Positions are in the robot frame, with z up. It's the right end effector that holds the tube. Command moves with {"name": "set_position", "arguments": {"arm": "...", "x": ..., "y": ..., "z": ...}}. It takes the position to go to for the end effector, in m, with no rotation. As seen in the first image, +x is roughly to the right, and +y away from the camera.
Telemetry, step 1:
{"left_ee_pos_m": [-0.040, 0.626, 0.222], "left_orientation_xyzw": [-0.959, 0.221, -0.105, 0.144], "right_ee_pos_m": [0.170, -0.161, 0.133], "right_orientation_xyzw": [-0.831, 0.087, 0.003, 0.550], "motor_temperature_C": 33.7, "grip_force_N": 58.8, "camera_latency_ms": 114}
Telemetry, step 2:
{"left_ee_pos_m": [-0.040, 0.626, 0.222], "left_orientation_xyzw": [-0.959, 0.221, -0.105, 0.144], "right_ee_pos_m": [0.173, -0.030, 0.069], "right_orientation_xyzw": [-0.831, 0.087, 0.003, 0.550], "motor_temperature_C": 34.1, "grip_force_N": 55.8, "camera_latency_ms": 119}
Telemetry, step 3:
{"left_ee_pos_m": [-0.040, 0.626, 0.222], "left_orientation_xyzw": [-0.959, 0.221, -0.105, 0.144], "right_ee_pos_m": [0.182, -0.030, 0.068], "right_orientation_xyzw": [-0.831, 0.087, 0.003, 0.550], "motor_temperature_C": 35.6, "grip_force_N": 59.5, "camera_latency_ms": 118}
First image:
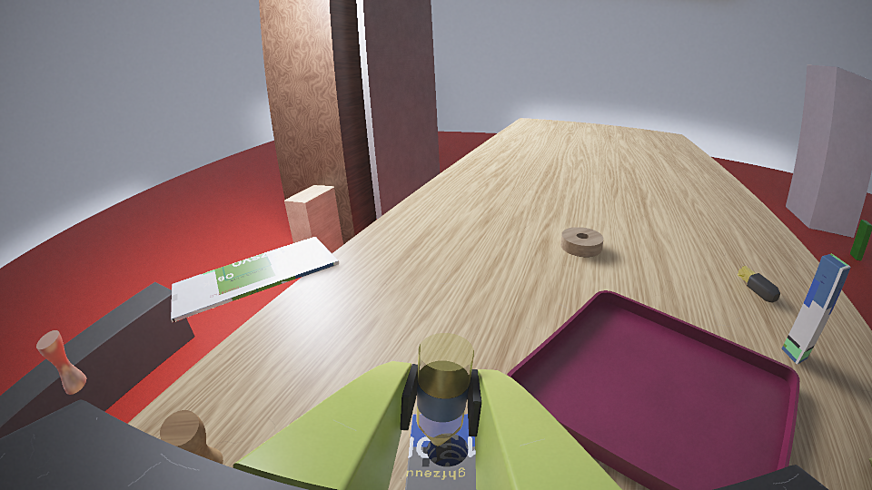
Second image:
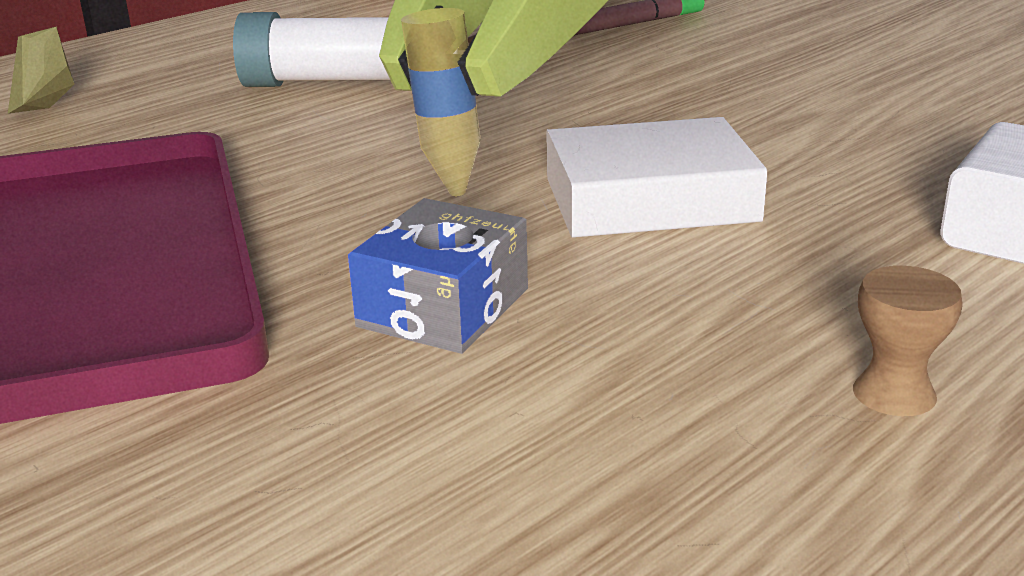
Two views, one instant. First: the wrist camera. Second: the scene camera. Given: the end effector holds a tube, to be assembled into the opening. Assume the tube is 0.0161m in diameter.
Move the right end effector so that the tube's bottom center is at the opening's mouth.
{"name": "set_position", "arguments": {"arm": "right", "x": 0.186, "y": -0.027, "z": 0.056}}
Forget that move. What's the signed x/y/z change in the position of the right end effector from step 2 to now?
[0.009, 0.000, -0.001]
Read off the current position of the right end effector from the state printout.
[0.182, -0.030, 0.068]
